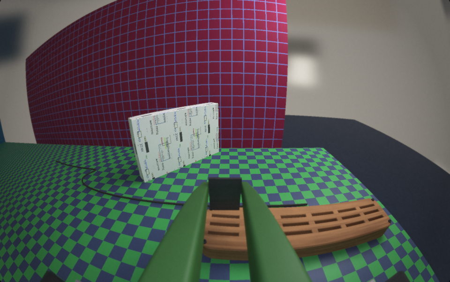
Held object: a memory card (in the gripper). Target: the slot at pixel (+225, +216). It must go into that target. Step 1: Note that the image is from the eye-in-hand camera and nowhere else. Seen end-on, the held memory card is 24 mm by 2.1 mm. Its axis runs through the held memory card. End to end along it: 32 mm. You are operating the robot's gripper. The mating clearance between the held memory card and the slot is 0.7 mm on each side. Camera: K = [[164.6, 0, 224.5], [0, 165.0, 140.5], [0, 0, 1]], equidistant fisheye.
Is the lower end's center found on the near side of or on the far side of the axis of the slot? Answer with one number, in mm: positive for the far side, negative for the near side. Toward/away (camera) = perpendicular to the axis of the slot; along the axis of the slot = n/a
-6.9

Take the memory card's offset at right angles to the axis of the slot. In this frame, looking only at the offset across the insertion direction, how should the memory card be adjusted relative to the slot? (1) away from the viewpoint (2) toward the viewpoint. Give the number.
1

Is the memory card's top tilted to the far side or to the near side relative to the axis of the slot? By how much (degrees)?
0 degrees

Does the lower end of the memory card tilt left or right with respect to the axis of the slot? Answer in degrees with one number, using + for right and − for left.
-1
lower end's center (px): (224, 209)
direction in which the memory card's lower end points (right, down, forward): [-0.01, 0.93, 0.36]
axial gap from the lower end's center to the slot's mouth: 15.5 mm
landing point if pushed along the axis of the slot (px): (224, 221)
